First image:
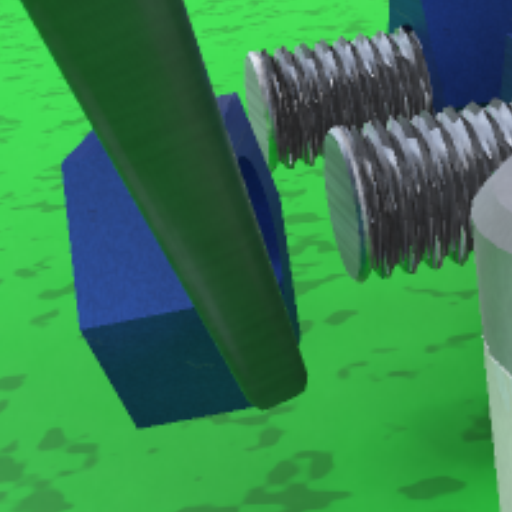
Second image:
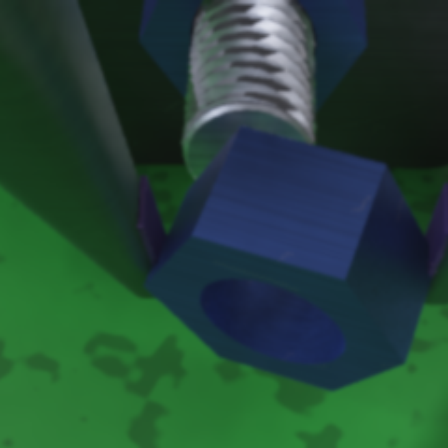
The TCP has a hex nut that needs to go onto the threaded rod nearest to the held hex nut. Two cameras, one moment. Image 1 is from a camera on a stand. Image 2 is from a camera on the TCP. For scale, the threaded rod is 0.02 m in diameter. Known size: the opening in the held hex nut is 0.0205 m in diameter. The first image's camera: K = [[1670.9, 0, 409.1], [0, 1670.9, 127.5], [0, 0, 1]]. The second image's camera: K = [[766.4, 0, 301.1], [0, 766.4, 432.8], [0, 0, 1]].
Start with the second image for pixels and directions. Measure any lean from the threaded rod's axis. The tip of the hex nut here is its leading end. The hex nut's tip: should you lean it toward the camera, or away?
away
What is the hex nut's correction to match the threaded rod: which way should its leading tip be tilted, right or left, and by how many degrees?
Left, 18 degrees
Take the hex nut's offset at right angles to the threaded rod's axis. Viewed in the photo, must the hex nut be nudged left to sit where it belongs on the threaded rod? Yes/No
Yes
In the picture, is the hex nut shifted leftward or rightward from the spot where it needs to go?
It's shifted rightward.
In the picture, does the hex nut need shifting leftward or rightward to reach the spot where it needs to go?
It needs shifting leftward.
